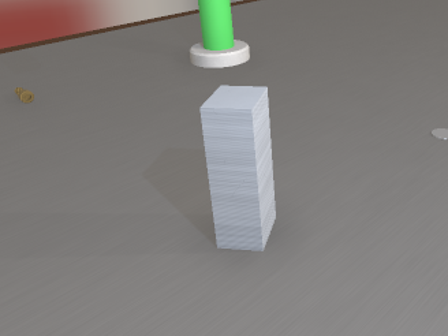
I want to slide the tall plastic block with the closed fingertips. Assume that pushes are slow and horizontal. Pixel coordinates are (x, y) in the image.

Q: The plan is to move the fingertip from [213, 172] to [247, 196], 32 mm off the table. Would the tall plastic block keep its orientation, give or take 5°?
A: No.
